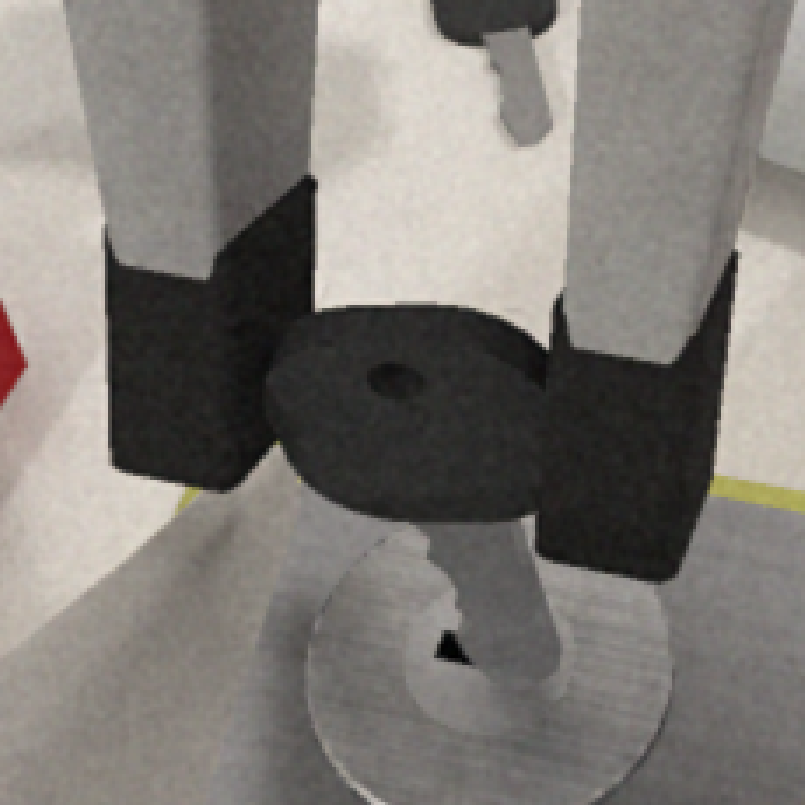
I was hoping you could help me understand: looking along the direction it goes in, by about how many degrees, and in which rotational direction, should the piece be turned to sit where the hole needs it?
8° clockwise
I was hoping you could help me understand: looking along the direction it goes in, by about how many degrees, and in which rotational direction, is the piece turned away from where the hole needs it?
8° counterclockwise
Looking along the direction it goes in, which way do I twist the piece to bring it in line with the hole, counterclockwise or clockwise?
Twist it 8° clockwise.
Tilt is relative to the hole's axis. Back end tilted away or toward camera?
away
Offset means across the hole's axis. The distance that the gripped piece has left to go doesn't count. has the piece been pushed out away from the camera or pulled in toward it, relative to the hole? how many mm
pulled in toward the camera, 3 mm
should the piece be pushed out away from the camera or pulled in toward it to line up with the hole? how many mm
pushed out away from the camera, 3 mm
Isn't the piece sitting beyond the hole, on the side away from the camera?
No
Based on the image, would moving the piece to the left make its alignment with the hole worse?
No
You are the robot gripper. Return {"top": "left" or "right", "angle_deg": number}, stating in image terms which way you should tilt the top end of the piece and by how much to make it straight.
{"top": "right", "angle_deg": 7}
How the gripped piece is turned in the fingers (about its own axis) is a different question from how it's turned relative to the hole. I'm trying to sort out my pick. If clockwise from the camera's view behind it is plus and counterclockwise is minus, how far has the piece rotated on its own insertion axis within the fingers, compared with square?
-8°
